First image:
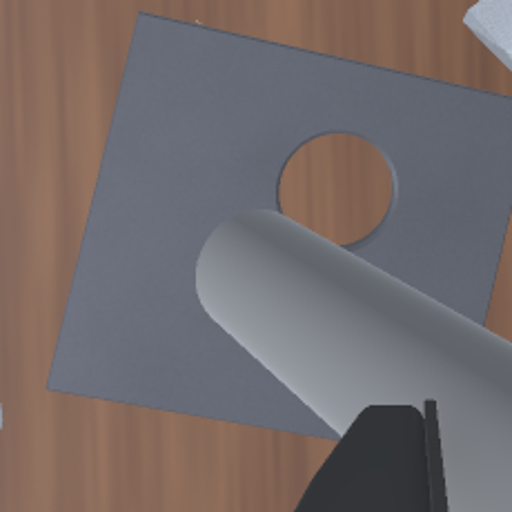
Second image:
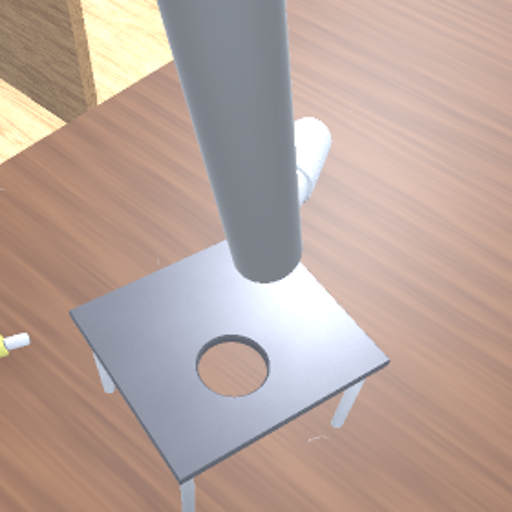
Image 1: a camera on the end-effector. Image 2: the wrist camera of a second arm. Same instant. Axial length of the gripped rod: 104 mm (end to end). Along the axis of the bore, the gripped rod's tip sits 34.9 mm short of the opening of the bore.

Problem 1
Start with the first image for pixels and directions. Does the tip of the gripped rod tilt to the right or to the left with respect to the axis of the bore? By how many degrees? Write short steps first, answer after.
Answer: Tip at (254, 269)
50 mm back along its center line: (380, 361)
If it were straight, that would be at (272, 370)
The difference has a component of 110.3 px to the right
At about 7.36 px/mm, that's 110.3 / 7.36 = 15.0 mm
Its tail end leans asin(15.0 / 50) = 17° that way, so its tip points to the left
Final answer: left, 17 degrees
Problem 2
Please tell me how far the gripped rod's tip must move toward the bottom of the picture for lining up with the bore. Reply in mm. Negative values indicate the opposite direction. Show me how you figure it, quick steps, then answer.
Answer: Tip at (254, 269), bore at (337, 191)
Gap along the axis ≈ 34.9 mm
Pushed straight in, it lands at (245, 224)
Its miss has a component of 29.4 px toward the bottom of the picture
Scale that way ≈ 4.82 px/mm
Offset = 29.4 / 4.82 = 6.1 mm
Final answer: -6.1
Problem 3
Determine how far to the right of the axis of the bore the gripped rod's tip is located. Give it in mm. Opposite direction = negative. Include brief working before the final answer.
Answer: Tip at (254, 269), bore at (337, 191)
Gap along the axis ≈ 34.9 mm
Pushed straight in, it lands at (245, 224)
Its miss has a component of 91.8 px to the left
Scale that way ≈ 4.82 px/mm
Offset = 91.8 / 4.82 = 19.0 mm
Final answer: -19.0
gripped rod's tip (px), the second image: (267, 251)
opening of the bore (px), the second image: (232, 364)
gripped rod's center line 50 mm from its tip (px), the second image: (243, 122)
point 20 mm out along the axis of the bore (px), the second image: (236, 329)
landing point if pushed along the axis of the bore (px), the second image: (256, 323)
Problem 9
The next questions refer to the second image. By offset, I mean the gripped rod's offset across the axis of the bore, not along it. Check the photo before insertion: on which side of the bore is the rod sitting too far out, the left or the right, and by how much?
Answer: The right, 6.5 mm
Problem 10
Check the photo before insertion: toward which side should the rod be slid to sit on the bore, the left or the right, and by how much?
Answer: The left, 6.5 mm
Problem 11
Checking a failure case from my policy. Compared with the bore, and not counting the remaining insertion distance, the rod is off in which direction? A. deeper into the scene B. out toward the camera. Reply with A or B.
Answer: A
